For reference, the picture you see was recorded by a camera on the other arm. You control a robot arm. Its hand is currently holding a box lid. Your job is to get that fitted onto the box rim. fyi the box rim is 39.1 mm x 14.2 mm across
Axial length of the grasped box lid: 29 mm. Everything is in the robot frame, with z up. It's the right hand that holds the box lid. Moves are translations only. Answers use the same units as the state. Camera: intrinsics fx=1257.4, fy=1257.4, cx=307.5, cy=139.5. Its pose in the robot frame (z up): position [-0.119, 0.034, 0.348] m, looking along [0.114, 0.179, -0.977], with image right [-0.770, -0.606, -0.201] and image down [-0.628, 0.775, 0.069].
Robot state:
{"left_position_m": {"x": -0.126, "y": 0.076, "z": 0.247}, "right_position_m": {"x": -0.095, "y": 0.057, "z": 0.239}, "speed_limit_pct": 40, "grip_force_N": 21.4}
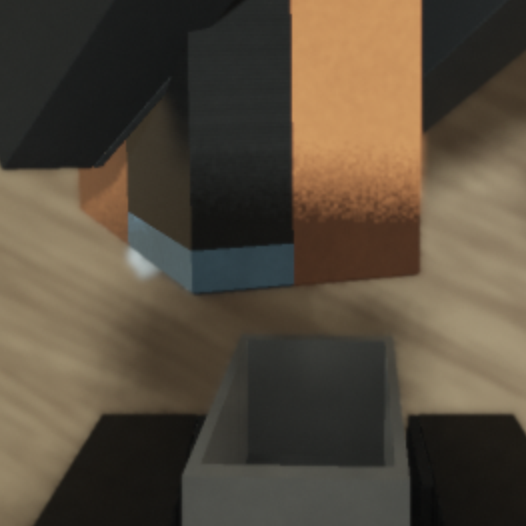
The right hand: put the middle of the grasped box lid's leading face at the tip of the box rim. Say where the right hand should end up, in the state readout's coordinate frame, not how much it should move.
{"x": -0.109, "y": 0.058, "z": 0.254}
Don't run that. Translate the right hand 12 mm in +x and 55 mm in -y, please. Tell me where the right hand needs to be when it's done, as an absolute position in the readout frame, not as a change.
{"x": -0.083, "y": 0.002, "z": 0.239}
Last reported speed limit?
40%
